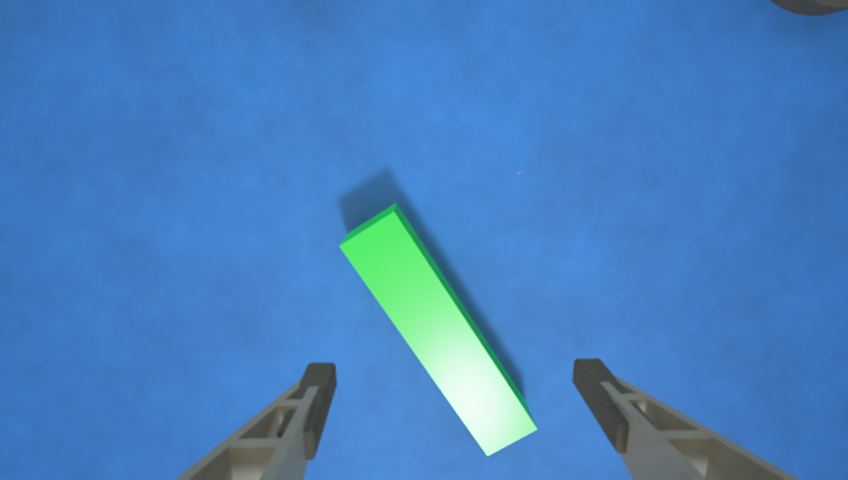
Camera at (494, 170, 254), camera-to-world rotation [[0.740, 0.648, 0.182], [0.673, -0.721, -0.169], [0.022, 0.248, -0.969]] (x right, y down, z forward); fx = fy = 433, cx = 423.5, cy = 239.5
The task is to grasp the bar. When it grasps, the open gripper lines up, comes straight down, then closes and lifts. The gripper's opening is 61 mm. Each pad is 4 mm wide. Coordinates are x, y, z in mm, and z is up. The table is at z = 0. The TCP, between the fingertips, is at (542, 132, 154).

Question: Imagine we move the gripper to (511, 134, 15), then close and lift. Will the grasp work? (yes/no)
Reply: no
